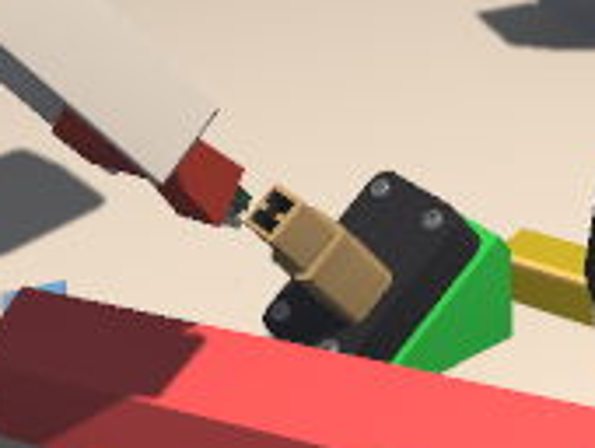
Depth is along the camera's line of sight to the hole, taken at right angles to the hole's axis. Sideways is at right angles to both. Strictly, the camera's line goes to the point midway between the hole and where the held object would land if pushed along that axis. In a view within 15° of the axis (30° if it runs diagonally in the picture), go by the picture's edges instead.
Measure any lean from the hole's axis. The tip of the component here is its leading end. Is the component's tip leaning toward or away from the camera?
It's leaning away from the camera.
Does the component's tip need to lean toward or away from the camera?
It needs to lean toward the camera.
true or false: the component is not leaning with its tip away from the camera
false
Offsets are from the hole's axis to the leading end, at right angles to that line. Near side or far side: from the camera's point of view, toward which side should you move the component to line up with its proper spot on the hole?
Far side
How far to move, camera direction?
3.6 mm away from the camera.
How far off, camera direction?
3.6 mm too close to the camera.
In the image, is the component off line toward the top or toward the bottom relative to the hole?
Toward the bottom
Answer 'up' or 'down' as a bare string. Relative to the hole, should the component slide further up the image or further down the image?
up
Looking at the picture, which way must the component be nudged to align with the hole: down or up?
Up
